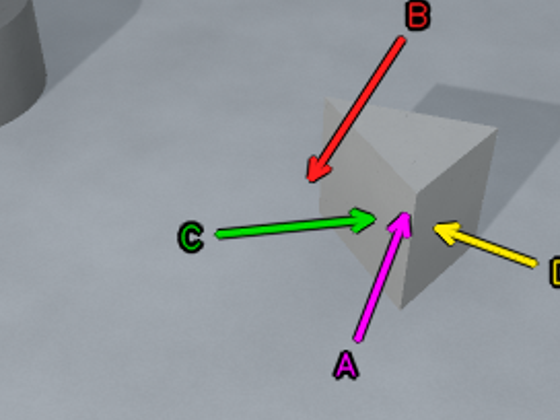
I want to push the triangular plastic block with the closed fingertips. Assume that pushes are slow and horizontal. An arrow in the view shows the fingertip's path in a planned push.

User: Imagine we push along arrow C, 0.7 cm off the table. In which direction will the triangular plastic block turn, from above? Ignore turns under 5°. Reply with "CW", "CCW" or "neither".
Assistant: CW
